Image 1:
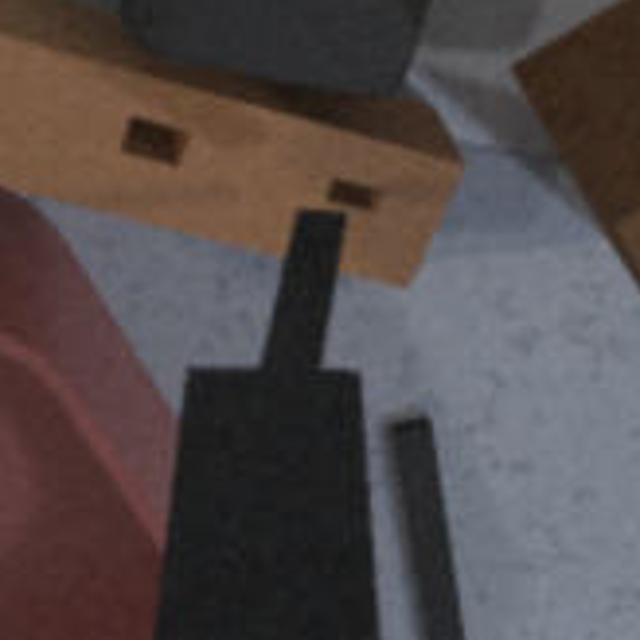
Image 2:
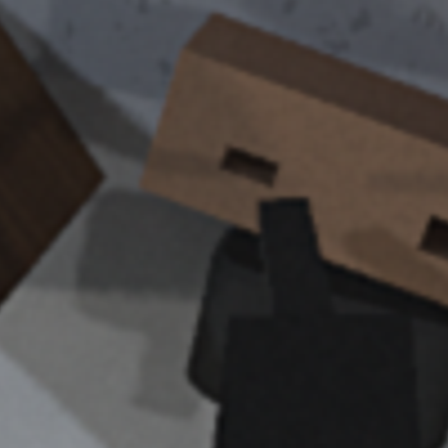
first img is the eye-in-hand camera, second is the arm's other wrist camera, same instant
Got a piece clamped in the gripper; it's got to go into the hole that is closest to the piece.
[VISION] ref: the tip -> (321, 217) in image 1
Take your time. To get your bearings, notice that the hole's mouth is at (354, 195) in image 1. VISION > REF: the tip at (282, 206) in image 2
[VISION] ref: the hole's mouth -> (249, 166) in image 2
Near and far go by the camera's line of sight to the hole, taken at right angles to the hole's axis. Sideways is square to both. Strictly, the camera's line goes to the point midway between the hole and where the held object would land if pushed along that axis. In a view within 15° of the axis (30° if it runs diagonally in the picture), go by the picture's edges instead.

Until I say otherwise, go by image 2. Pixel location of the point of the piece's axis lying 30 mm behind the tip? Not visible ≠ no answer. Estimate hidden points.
(300, 301)
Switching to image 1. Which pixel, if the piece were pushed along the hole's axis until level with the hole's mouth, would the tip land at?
(310, 185)
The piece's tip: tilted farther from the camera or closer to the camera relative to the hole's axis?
Farther
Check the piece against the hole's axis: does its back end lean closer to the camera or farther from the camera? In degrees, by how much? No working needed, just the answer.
Closer, 6°
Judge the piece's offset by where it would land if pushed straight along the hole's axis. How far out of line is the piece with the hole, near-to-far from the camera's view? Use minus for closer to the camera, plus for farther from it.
-4.2 mm
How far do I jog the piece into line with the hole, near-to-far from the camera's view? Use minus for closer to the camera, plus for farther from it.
+4.2 mm
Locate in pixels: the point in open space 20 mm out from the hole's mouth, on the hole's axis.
(381, 262)
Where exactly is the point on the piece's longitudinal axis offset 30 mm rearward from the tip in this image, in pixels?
(299, 326)
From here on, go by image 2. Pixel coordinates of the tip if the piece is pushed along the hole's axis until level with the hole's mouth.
(295, 181)
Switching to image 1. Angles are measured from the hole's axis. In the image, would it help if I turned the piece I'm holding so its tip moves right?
No
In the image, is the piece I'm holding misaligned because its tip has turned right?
Yes
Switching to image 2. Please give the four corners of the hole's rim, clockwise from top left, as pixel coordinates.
(227, 144), (280, 164), (272, 188), (219, 168)
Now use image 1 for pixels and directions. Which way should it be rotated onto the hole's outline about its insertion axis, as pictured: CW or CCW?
CW
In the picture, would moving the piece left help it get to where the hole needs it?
No
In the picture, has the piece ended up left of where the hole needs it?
Yes
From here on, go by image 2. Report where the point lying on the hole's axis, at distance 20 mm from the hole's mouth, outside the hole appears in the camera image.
(218, 217)
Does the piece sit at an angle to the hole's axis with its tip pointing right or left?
Left
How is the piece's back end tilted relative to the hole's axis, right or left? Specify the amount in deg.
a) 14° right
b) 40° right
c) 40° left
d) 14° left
a
